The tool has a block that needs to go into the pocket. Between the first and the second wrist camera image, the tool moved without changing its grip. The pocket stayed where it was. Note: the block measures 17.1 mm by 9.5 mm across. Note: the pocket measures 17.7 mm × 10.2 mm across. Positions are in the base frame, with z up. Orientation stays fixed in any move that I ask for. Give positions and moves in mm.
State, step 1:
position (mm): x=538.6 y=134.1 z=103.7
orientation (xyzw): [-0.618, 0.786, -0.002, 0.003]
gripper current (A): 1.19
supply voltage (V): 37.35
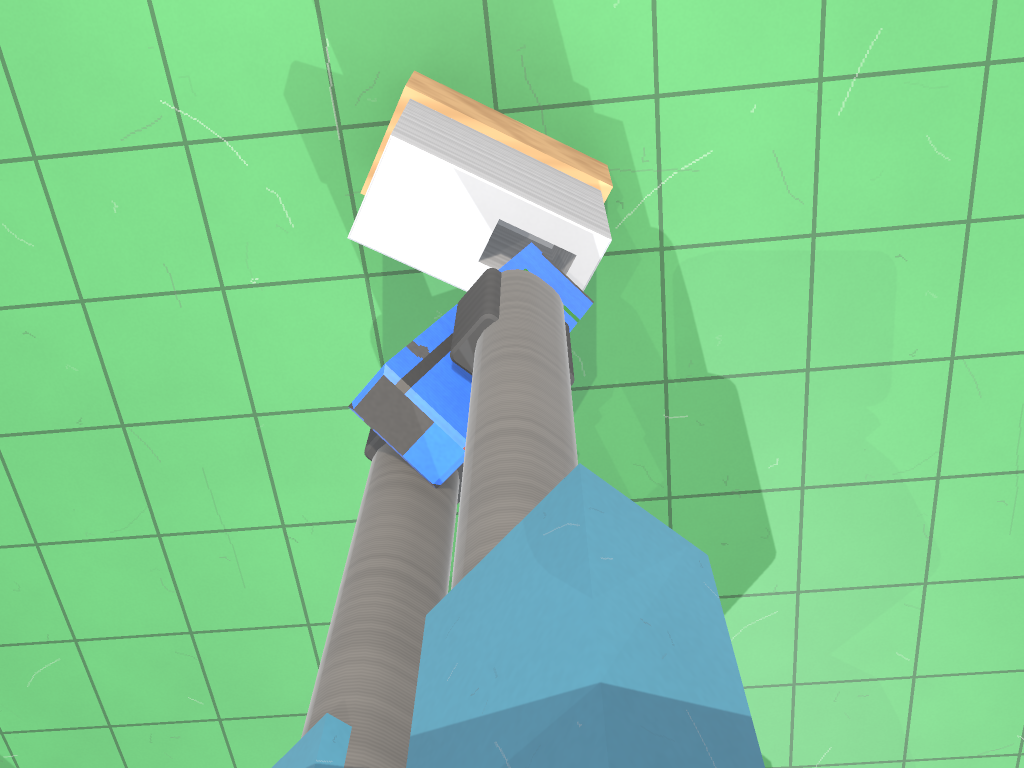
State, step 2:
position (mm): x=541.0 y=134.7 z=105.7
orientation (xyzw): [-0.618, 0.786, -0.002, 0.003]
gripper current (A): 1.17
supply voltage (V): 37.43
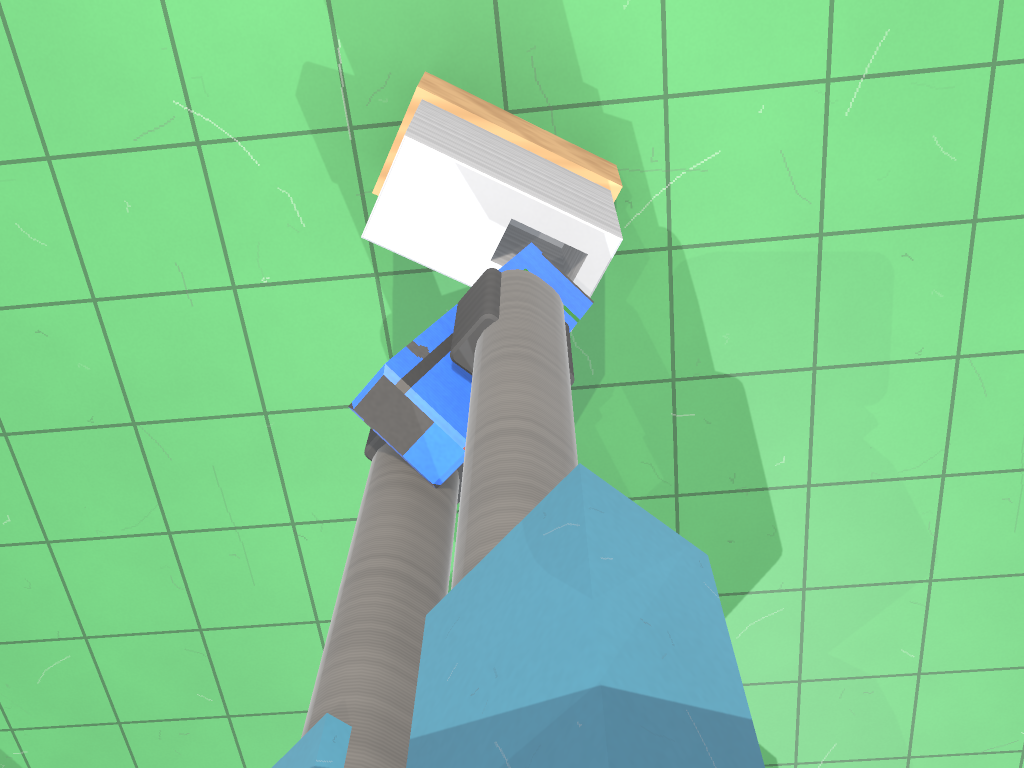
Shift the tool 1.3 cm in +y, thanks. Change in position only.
x=0.0 y=13.0 z=0.0
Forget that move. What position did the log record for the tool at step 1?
x=538.6 y=134.1 z=103.7
